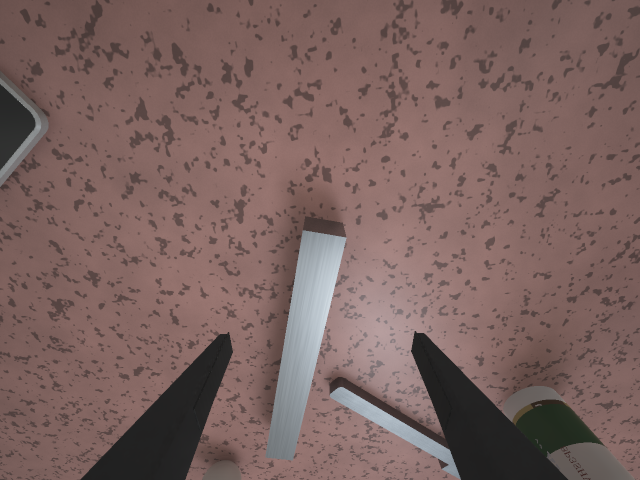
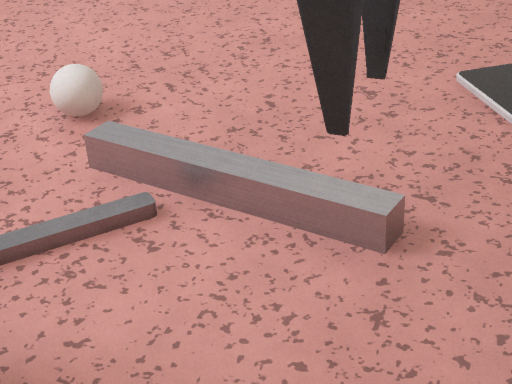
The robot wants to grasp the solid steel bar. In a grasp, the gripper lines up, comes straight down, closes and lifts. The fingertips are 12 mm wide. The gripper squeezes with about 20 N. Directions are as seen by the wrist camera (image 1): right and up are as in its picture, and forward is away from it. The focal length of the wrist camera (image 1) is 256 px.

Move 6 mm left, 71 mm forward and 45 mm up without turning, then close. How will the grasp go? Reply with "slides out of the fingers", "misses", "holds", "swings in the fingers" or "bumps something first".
swings in the fingers

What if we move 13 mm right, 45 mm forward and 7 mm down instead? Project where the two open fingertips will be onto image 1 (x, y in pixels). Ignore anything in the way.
(275, 324) and (407, 323)

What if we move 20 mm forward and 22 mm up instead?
(243, 286) and (399, 285)
